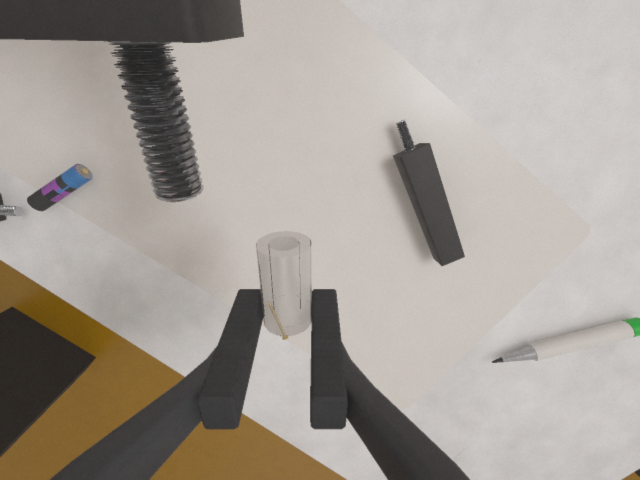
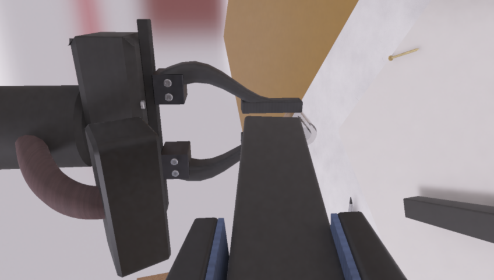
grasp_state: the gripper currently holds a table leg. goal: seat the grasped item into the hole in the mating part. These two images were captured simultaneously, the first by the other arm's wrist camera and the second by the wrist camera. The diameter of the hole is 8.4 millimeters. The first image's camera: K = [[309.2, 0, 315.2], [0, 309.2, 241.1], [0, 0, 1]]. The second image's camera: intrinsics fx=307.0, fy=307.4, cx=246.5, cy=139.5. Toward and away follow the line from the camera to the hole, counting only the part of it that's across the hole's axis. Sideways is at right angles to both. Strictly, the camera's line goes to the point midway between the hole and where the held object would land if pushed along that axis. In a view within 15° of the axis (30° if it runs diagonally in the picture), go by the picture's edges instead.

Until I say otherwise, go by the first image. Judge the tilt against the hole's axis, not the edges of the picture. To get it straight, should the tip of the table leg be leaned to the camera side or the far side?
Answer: Lean it 7° to the camera side.

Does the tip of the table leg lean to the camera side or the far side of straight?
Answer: It leans to the far side, by 7°.

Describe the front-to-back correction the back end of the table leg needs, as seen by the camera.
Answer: Leaning away from the camera

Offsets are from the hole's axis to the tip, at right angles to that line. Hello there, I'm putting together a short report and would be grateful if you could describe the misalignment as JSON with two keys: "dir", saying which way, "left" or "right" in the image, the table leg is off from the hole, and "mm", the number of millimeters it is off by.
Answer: {"dir": "left", "mm": 19.9}

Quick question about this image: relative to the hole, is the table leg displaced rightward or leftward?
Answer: It's displaced leftward.

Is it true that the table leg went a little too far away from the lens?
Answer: No
